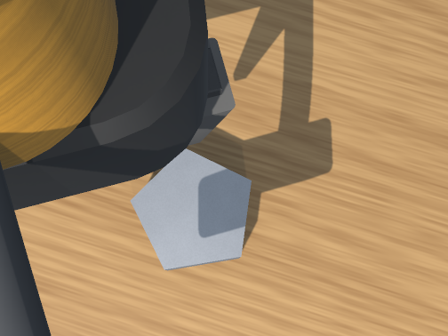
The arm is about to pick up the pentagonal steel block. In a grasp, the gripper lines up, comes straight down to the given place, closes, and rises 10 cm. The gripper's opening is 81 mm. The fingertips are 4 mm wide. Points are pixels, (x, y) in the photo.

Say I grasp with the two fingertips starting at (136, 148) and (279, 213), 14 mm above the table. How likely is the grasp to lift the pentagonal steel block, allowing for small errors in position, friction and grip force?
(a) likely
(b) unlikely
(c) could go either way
c
